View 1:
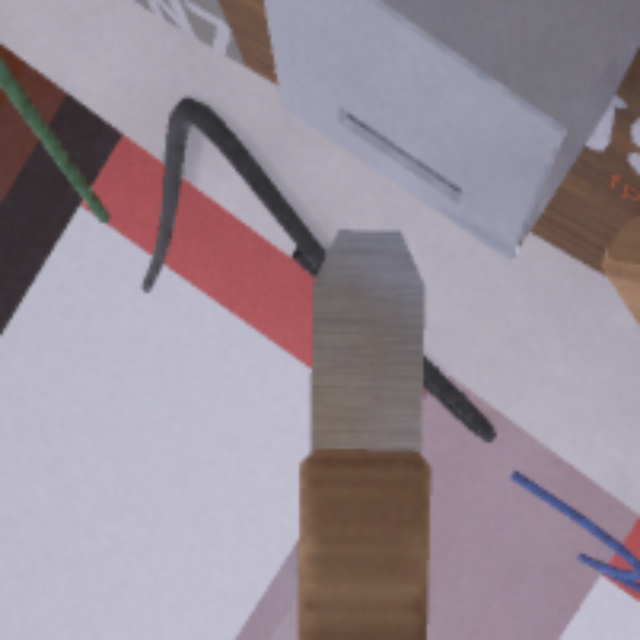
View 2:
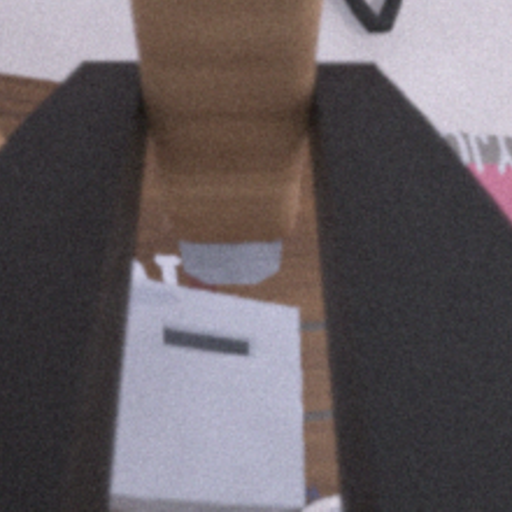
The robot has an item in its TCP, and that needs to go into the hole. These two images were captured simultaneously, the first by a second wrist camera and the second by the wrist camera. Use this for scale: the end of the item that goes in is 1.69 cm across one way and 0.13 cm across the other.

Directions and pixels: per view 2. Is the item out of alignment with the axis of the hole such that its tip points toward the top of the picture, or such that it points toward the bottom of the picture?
down
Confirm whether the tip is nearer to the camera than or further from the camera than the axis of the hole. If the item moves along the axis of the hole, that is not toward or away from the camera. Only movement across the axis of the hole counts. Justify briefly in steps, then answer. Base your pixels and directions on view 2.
View 2: tip at x=231, y=282, hole at x=209, y=341
View 1: tip at x=369, y=231, hole at x=401, y=157
Let g be the gap along the axis, d the offset away from view 2's camera, and s the offset downward in view 2
s ≈ -8.4 mm
In view 2 it looks 8.3 mm out along the axis: 0.55 g + 0.83 d + 0.04 s = 8.3
In view 1 it looks 10.7 mm out along the axis: 0.94 g + 0.24 d - 0.26 s = 10.7
Solving: g = 7.7 mm, d = 5.3 mm
Answer: further
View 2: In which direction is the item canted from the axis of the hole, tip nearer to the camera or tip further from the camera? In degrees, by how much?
28° further
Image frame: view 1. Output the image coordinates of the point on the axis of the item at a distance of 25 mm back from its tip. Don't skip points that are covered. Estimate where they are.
x=366, y=401
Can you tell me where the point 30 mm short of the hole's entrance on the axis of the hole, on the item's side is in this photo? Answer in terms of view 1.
x=285, y=342
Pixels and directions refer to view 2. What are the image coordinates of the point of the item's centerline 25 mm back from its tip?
x=230, y=231
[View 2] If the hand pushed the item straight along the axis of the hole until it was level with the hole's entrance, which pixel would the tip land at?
x=210, y=293
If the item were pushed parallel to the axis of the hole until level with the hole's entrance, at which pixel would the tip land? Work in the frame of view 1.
x=398, y=186
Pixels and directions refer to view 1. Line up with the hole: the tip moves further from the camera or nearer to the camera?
nearer
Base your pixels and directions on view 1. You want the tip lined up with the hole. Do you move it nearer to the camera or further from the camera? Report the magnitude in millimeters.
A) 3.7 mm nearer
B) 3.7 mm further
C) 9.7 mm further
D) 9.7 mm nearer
D
